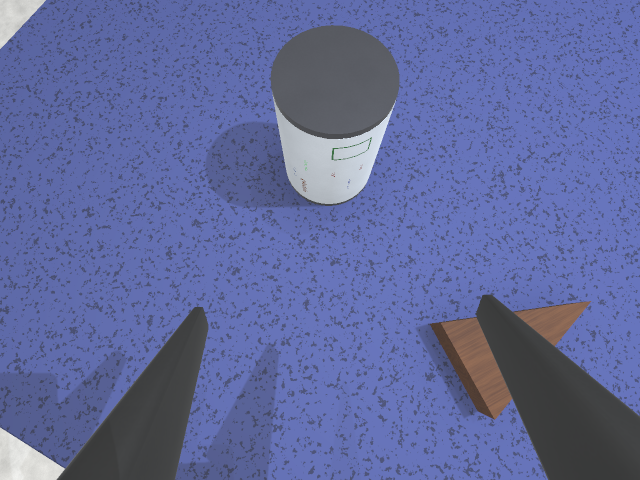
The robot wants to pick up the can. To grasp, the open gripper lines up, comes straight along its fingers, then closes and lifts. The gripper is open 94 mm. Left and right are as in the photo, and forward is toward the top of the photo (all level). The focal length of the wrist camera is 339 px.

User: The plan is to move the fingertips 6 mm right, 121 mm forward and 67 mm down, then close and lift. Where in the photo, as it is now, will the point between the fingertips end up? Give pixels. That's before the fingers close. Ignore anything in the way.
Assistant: [341, 119]

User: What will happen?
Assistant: It's held firmly, and lifts cleanly.

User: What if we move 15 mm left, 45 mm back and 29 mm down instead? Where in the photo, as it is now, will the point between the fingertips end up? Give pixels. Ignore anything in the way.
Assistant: [302, 431]

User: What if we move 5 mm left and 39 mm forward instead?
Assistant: [329, 203]

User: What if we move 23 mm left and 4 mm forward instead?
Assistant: [278, 297]

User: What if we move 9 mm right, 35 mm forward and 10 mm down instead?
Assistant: [363, 221]
